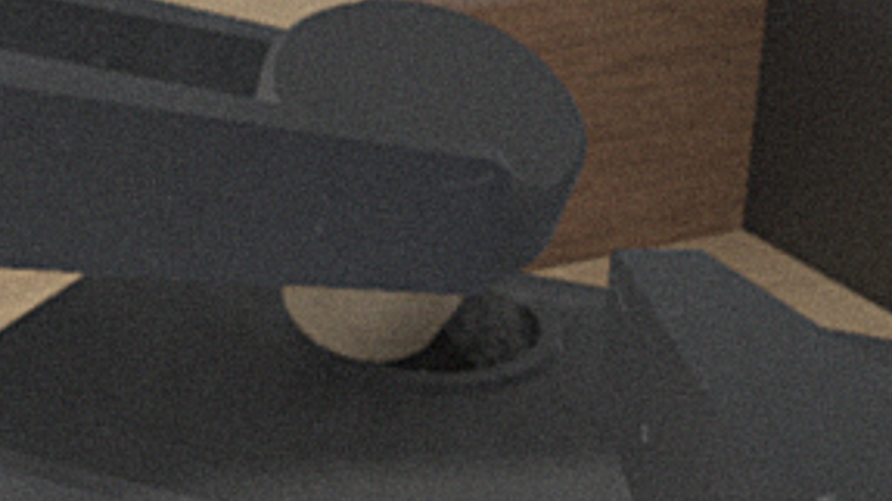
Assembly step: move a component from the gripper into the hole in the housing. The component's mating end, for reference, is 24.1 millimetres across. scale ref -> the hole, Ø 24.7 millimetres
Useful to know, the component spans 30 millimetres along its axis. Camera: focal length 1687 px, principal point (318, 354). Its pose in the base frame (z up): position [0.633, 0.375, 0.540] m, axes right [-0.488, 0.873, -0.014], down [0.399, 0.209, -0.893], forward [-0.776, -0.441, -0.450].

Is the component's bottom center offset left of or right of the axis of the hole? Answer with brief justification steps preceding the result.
Bottom at (362, 299), hole at (437, 325)
Gap along the axis ≈ 7.6 mm
Pushed straight in, it lands at (362, 359)
Its miss has a component of 75.4 px left
Scale that way ≈ 8.54 px/mm
Offset = 75.4 / 8.54 = 8.8 mm
Answer: Left

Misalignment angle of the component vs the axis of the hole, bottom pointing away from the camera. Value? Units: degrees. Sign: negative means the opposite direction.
21

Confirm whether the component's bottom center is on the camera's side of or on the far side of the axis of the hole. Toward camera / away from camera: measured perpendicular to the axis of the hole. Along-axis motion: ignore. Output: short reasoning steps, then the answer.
Bottom at (362, 299), hole at (437, 325)
Gap along the axis ≈ 7.6 mm
Pushed straight in, it lands at (362, 359)
Its miss has a component of 34.2 px towards the camera
Scale that way ≈ 3.79 px/mm
Offset = 34.2 / 3.79 = 9.0 mm
Answer: Camera's side

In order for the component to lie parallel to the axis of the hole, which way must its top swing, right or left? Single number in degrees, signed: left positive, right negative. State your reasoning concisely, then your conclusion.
Bottom at (362, 299)
20 mm back along its center line: (405, 169)
If it were straight, that would be at (361, 130)
The difference has a component of 44.6 px right
At about 9.45 px/mm, that's 44.6 / 9.45 = 4.7 mm
Its top leans asin(4.7 / 20) = 14° that way, so its bottom points left
Answer: 14

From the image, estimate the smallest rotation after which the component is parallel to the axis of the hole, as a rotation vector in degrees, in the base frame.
[22, -12, 0]

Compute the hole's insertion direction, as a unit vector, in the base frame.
[0.00, 0.00, -1.00]

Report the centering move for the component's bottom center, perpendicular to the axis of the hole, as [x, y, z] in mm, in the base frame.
[-12.0, 3.9, 0.0]
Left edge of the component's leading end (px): (283, 285)
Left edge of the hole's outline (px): (335, 325)
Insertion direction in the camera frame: [0.01, 0.89, 0.45]
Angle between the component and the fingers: 97 deg
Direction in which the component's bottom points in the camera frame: [-0.21, 0.65, 0.73]
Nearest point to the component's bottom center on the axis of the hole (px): (439, 267)
